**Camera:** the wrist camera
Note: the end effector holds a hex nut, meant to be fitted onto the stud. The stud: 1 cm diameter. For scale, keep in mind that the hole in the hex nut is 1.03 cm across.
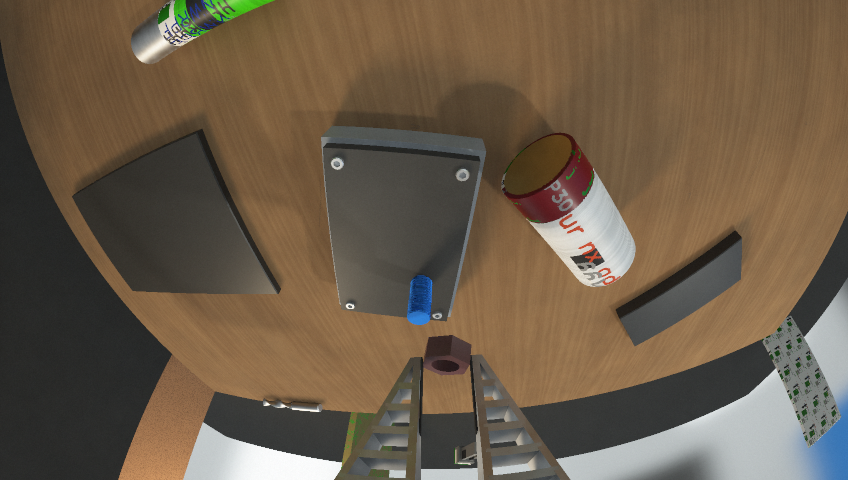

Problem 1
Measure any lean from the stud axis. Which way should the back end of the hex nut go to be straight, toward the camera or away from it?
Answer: Toward the camera, by 4°.
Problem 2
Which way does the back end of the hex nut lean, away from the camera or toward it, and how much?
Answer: Away from the camera, 4 degrees.
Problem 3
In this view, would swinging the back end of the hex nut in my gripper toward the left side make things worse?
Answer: Yes
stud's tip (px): [418, 318]
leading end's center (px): [448, 346]
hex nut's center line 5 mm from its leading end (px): [446, 357]
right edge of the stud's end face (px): [430, 319]
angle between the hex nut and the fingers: 10°
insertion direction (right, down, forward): [0.05, -0.61, 0.79]
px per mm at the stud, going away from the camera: 1.5
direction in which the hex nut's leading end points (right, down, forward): [0.15, -0.66, 0.74]
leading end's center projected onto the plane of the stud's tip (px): [448, 316]
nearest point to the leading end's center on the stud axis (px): [416, 347]
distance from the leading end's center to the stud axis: 12.2 mm
